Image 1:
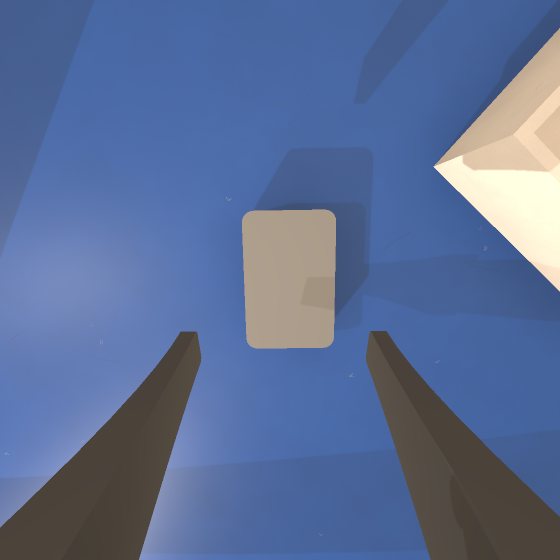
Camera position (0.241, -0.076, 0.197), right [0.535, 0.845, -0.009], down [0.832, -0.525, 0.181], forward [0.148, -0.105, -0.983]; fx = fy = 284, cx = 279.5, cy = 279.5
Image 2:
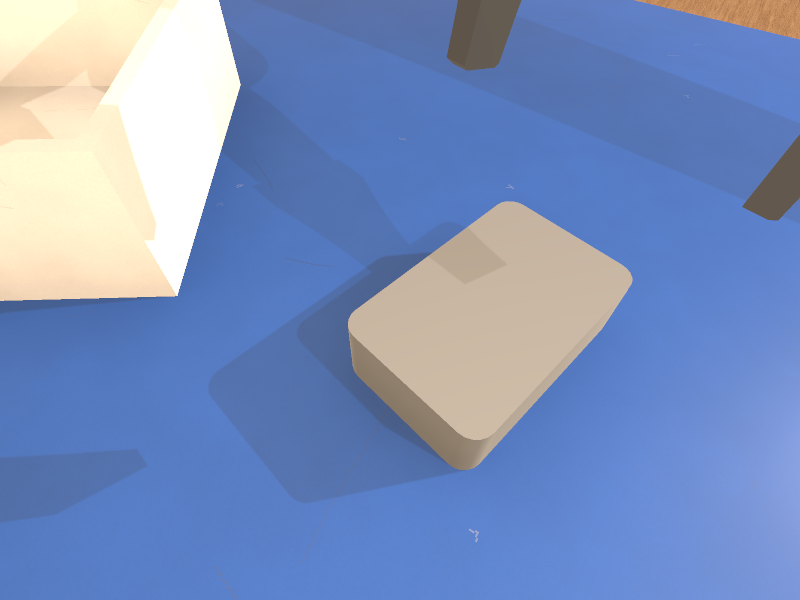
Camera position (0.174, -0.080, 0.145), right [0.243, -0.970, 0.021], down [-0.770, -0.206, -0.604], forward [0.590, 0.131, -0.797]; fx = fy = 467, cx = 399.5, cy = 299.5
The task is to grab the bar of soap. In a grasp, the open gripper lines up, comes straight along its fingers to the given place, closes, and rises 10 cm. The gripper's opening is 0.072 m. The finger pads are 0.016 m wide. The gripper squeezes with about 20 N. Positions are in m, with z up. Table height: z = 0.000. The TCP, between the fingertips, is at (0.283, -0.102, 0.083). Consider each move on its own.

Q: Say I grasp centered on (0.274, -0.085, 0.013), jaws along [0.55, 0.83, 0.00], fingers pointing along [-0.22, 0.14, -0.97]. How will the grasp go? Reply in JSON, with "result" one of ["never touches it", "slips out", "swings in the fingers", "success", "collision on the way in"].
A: {"result": "success"}

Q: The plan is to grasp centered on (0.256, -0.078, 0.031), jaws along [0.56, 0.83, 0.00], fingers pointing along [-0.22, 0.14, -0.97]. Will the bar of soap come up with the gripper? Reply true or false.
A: false

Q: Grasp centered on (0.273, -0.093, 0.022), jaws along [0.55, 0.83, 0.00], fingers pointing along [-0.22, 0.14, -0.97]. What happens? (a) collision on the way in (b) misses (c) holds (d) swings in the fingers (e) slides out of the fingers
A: c

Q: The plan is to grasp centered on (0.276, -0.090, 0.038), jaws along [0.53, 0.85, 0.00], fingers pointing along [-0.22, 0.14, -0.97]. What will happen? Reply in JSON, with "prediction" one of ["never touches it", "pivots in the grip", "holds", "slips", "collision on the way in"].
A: {"prediction": "never touches it"}

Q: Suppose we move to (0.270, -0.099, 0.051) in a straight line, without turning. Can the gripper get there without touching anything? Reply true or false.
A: true

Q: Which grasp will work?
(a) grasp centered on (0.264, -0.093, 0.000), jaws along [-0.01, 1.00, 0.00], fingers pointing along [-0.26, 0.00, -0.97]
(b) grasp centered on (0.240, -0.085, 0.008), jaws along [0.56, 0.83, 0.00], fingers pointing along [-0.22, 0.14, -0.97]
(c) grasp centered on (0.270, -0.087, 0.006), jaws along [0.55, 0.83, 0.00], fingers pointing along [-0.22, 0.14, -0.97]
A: (c)
